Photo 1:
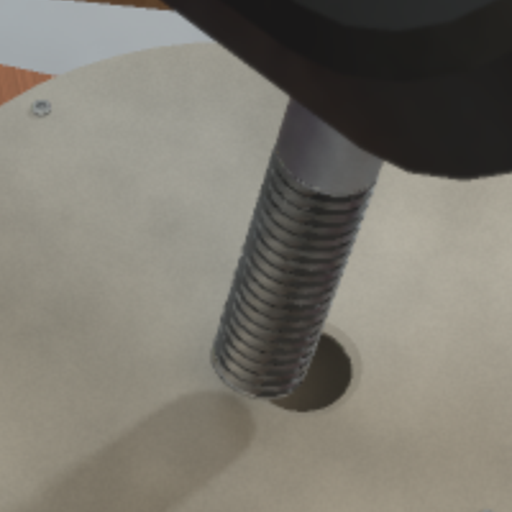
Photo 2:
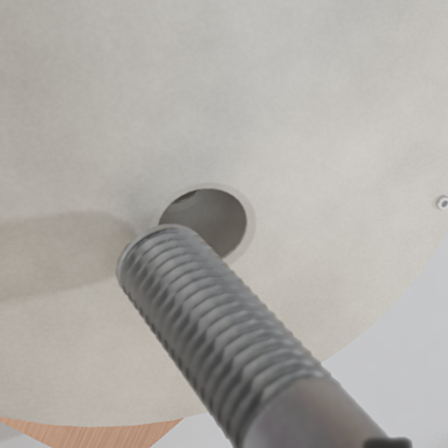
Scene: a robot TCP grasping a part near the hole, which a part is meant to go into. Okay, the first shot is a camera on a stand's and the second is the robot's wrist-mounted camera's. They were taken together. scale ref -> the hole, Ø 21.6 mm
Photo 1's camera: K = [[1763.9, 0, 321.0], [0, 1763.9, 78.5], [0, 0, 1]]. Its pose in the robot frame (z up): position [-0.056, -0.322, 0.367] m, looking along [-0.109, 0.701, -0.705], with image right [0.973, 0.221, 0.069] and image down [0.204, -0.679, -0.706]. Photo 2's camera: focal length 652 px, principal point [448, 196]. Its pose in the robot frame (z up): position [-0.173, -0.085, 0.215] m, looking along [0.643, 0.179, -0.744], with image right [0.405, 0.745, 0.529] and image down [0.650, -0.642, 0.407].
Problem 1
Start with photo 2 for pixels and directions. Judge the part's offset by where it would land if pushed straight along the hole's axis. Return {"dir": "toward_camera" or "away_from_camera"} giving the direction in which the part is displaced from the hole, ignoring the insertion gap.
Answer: {"dir": "toward_camera"}
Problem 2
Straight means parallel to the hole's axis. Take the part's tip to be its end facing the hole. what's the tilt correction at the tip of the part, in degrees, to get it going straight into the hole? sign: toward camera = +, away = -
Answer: -6°
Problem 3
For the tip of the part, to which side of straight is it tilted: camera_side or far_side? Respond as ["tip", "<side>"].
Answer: ["tip", "camera_side"]
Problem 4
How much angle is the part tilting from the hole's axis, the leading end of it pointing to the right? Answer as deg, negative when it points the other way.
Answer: -9
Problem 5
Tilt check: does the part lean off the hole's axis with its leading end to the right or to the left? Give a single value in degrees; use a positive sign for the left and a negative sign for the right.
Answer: 9
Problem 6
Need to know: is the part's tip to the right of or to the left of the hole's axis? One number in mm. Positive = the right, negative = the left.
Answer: -11.6
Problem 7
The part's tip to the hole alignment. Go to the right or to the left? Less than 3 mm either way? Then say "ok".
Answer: right
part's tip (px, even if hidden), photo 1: [258, 363]
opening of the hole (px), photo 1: [300, 365]
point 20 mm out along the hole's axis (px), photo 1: [307, 305]
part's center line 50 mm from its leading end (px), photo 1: [317, 187]
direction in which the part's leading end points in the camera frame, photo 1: [-0.24, 0.74, 0.63]
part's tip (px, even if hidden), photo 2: [160, 260]
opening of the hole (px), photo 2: [204, 230]
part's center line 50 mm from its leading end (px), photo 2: [272, 397]
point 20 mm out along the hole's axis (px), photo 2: [227, 270]
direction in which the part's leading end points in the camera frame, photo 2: [-0.67, -0.42, 0.61]
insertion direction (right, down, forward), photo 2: [-0.53, -0.41, 0.74]
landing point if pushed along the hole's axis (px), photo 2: [151, 238]
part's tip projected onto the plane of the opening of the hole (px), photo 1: [255, 395]
